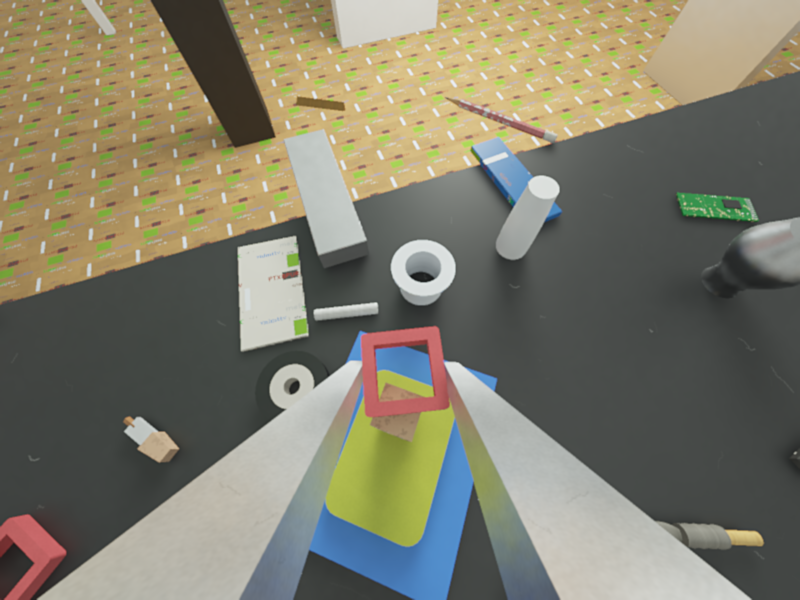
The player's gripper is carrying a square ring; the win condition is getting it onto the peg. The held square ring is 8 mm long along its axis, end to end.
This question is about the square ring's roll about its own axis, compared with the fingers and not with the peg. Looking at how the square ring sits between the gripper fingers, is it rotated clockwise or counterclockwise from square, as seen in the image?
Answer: Counterclockwise
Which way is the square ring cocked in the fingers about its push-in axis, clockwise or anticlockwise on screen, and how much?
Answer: anticlockwise, 6.7°
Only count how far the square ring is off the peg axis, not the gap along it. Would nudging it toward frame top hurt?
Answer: Yes
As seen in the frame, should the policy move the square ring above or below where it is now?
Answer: Below
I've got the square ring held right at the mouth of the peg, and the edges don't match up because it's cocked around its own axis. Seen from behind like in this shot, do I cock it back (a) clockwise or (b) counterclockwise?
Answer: a
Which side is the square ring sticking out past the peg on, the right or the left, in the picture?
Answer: right
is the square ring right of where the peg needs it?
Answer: yes
